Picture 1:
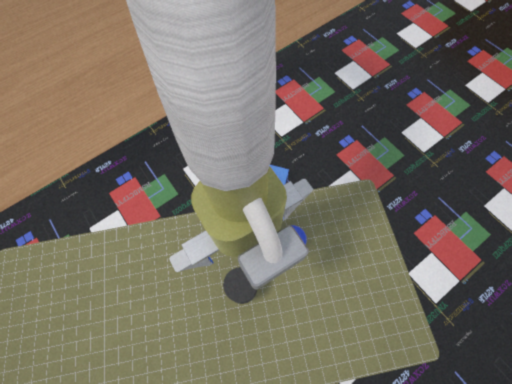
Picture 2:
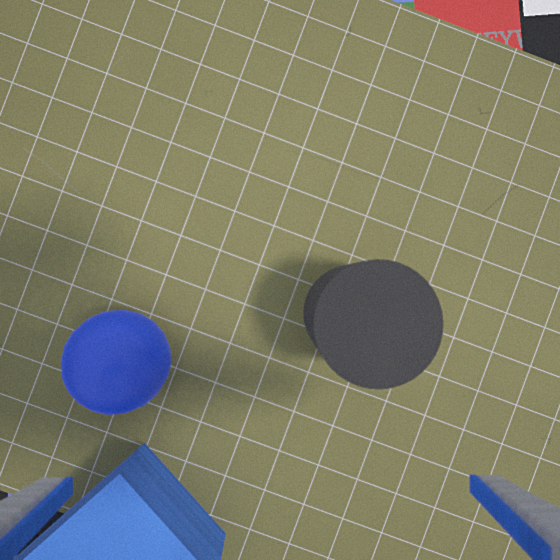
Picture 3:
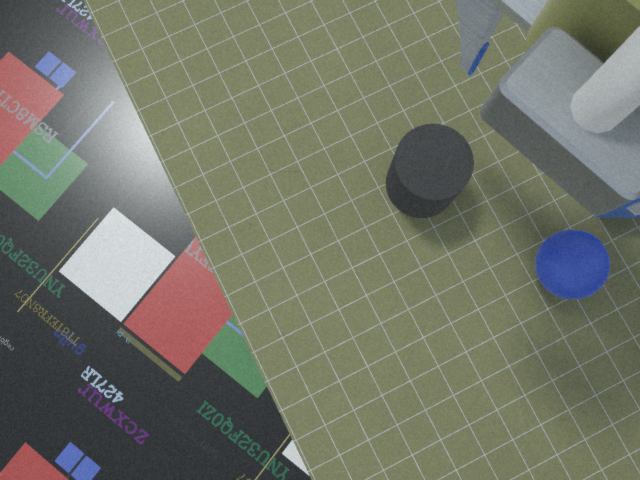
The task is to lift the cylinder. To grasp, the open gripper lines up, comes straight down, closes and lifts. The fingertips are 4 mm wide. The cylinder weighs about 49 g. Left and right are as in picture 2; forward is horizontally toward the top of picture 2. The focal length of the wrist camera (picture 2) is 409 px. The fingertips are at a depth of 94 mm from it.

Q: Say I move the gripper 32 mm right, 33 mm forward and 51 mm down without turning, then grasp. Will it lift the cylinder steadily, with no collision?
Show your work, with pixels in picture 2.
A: Open fingertips: (235, 318) and (489, 318)
Their height above the table: 23 mm
Way in: clear.
The fingers overlap it by 20 mm from their tips.
Width at the pads: 39 mm
Once gripped, the pads press on it head-on.
Weight: about 49 g
Center of mass: (363, 317), 0 mm horizontally from the middle of where it's gripped
The pads can hold that.
Answer: Yes

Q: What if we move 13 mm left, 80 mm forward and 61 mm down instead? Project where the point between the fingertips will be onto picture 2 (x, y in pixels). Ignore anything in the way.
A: (238, 194)

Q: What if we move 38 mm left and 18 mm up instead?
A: (63, 535)

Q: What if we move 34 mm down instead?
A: (272, 429)

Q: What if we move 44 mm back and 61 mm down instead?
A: (272, 521)

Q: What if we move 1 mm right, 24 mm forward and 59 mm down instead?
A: (275, 342)

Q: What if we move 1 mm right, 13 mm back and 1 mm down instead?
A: (277, 536)

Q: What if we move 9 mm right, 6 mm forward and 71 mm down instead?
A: (294, 383)
